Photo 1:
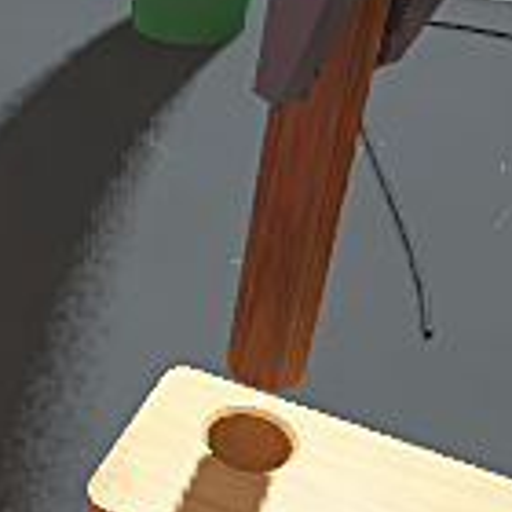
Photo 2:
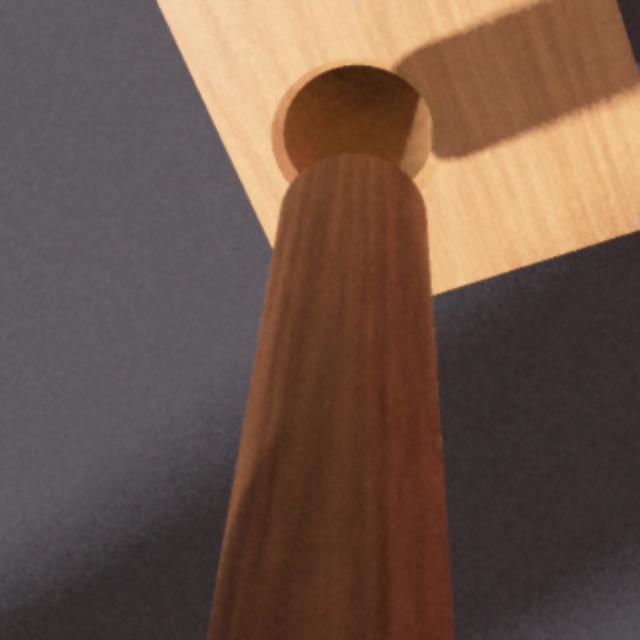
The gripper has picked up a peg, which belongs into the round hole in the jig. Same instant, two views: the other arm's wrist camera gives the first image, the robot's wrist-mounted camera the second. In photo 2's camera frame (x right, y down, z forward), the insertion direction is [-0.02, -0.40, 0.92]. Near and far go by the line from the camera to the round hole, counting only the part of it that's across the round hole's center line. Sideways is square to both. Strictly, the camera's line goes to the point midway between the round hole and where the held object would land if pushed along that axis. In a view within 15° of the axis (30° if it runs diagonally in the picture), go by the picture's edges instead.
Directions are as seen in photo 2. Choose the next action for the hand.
It's lined up and straight, so push it straight in.
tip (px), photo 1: (265, 365)
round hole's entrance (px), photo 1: (249, 437)
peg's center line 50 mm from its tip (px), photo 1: (306, 156)
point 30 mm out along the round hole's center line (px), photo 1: (270, 333)
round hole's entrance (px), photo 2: (358, 139)
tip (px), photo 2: (353, 220)
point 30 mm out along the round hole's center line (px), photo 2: (351, 262)
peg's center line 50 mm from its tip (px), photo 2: (336, 559)
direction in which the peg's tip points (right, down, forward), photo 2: [-0.02, -0.40, 0.92]
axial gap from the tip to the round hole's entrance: 21.5 mm
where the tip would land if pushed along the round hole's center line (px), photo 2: (357, 137)
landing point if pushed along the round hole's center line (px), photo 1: (250, 438)

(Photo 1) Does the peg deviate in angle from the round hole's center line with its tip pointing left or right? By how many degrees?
0°
